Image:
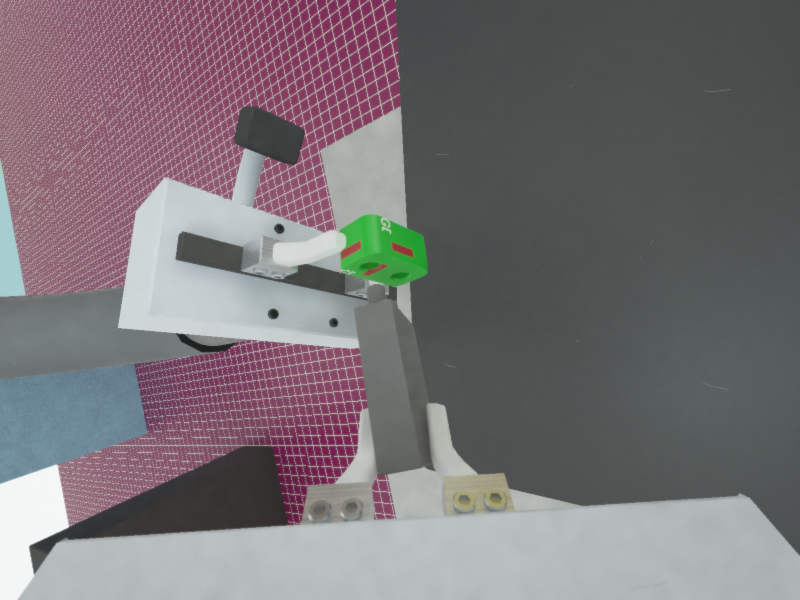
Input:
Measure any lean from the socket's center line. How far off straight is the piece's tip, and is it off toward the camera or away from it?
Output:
3.8°, away from the camera
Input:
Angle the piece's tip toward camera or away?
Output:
toward
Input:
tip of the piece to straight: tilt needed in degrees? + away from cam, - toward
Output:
-3.8°
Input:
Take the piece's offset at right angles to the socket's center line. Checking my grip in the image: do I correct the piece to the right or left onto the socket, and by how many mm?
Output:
Right, 2 mm
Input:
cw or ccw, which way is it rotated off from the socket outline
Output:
cw
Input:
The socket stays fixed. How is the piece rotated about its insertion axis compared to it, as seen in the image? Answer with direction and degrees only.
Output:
clockwise 28.4 degrees
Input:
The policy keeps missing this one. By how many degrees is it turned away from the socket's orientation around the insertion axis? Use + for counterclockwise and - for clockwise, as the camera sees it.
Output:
-28.4°
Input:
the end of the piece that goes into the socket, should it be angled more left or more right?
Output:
right
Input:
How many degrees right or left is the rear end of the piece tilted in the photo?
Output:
4.1° right.
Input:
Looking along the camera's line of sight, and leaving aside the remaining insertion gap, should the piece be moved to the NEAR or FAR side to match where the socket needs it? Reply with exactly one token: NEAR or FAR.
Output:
FAR
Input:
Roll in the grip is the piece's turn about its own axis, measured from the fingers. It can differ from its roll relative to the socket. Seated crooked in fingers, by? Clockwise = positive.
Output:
-14.4°
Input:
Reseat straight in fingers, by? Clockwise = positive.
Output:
+14.4°
